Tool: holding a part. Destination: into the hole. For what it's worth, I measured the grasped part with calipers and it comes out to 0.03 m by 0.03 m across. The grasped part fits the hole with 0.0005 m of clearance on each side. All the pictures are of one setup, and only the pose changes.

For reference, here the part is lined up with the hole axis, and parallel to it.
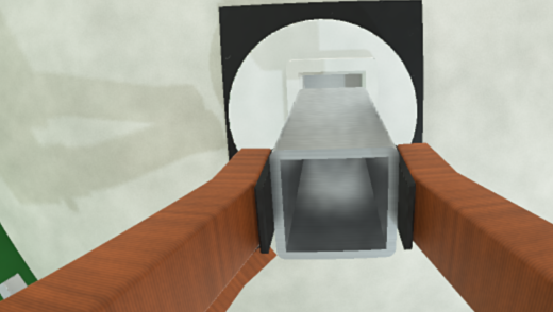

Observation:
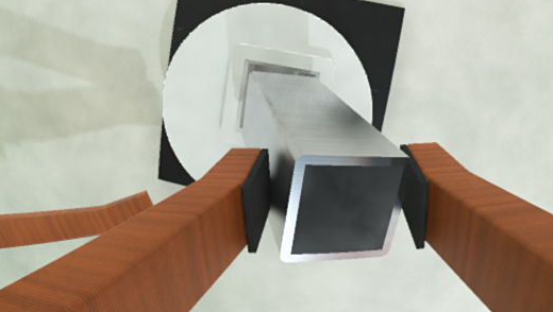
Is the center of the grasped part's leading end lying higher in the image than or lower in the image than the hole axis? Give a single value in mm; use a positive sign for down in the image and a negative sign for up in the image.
0
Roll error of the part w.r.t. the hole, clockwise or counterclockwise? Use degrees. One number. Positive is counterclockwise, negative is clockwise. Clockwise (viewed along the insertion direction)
1
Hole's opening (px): [276, 102]
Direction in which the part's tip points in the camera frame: [-0.27, -0.21, 0.94]

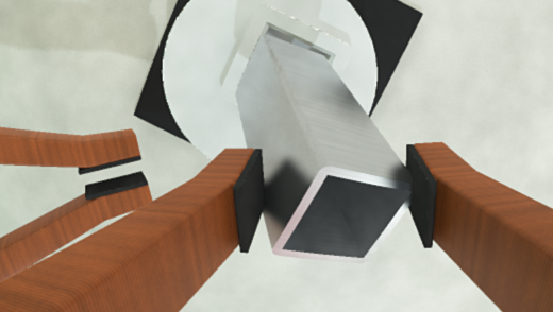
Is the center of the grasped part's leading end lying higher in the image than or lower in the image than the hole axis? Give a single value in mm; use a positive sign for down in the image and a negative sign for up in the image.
-2
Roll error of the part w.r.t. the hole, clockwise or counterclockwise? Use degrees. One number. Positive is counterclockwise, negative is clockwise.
1
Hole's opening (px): [285, 72]
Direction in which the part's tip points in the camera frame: [-0.26, -0.41, 0.87]

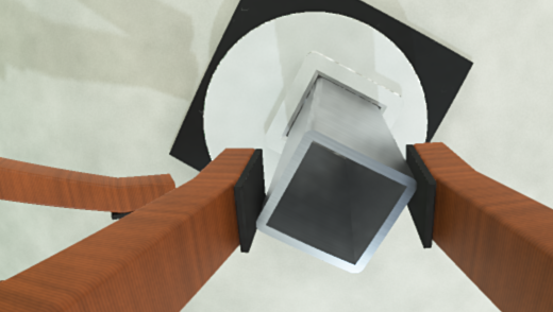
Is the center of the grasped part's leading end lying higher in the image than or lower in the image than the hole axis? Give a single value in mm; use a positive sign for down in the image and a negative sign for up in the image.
0
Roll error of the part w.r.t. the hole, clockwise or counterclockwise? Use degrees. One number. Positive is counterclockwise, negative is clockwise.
0
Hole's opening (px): [333, 122]
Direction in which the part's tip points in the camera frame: [0.04, -0.11, 0.99]

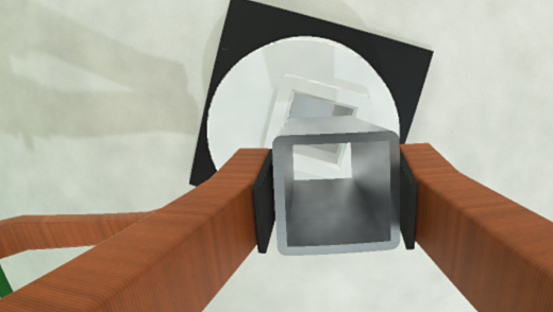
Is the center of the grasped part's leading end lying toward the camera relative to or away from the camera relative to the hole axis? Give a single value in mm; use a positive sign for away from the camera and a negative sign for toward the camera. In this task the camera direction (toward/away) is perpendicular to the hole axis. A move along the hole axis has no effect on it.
0
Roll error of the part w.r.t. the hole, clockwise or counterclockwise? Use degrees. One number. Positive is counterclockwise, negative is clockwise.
17
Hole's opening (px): [315, 130]
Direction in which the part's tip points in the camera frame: [-0.02, 0.08, 1.00]
